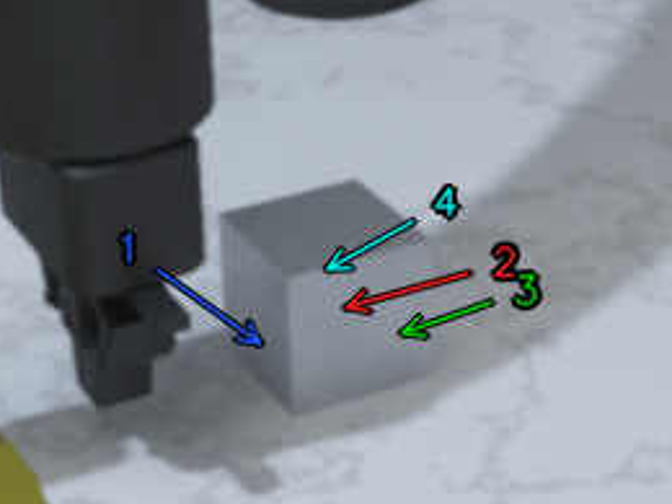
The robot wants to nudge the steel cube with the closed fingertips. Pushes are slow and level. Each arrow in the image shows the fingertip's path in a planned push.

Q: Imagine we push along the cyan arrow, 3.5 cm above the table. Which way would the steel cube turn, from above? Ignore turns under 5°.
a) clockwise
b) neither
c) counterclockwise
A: b
